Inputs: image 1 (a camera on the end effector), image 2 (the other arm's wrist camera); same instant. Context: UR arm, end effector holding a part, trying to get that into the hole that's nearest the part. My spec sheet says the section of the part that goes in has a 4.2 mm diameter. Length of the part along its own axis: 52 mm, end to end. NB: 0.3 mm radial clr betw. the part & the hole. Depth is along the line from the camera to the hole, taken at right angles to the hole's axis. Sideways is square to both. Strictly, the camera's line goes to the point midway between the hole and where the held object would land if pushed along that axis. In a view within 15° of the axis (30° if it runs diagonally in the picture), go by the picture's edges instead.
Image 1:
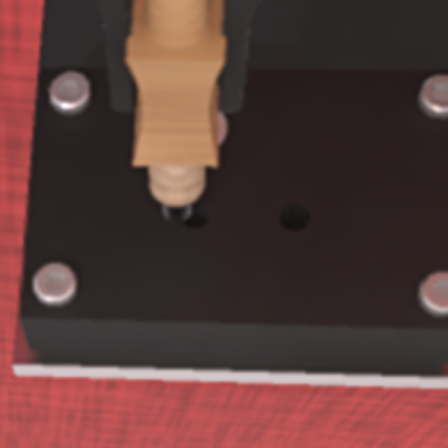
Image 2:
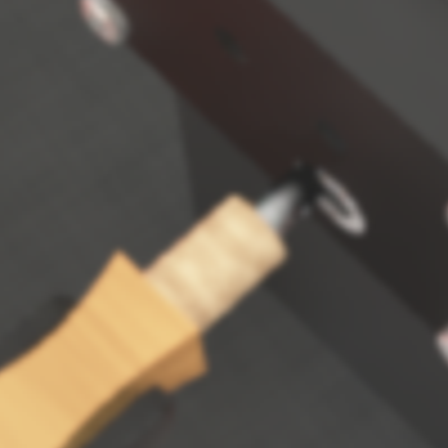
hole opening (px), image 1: (194, 215)
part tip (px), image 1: (177, 210)
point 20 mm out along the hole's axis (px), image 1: (197, 139)
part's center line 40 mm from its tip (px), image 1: (177, 30)
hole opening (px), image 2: (332, 137)
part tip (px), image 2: (314, 176)
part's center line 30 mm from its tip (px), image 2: (90, 376)
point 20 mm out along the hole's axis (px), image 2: (190, 264)
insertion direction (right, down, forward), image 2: [0.69, -0.60, 0.42]
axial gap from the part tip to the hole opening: 5.2 mm
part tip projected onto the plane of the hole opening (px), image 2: (350, 144)
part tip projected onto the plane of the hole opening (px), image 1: (177, 228)
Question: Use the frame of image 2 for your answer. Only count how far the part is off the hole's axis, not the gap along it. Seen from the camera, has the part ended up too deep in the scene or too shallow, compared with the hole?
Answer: Too shallow
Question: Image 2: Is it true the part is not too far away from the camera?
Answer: Yes
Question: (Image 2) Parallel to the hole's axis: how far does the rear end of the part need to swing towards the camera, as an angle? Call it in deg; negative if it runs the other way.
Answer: -0.2
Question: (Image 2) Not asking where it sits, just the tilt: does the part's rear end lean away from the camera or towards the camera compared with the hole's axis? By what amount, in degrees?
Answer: towards, 0.2 degrees
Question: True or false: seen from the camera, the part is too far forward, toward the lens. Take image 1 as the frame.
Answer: True
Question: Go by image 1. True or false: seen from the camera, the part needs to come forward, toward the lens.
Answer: False
